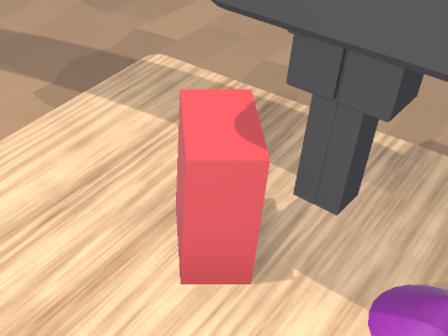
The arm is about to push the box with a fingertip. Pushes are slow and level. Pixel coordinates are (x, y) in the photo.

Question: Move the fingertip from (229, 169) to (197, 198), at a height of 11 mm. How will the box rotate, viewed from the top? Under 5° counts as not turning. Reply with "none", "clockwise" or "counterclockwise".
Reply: counterclockwise
